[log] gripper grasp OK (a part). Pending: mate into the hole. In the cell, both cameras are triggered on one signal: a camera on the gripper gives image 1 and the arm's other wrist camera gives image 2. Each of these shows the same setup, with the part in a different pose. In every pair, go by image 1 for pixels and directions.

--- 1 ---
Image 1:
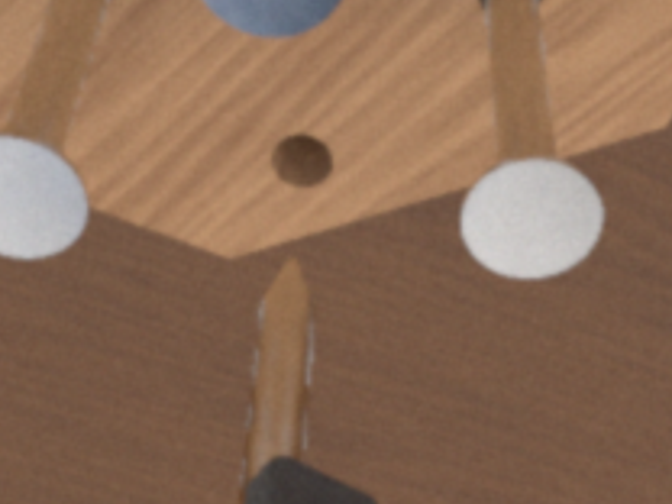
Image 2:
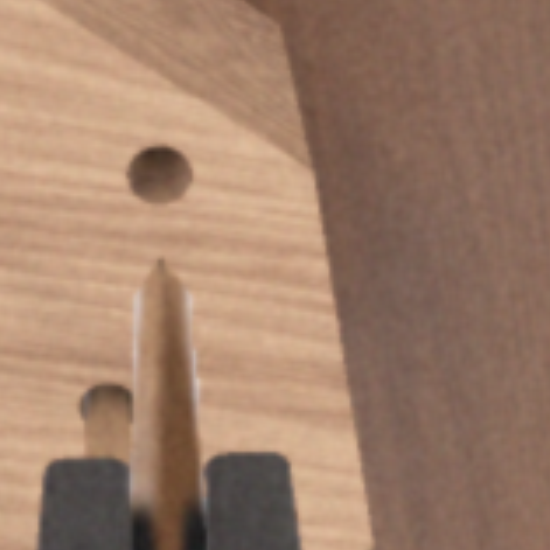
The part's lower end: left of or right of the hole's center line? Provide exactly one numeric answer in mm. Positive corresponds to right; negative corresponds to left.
0.0
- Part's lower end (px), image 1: (292, 259)

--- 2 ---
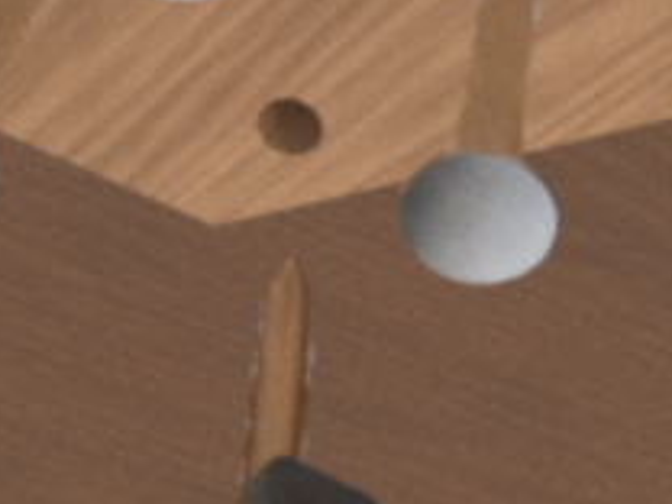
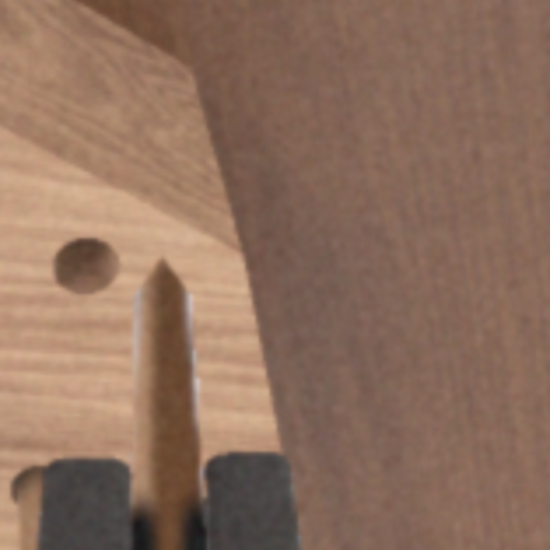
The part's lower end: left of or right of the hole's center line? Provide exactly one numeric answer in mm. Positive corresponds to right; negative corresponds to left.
4.4
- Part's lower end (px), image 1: (292, 259)
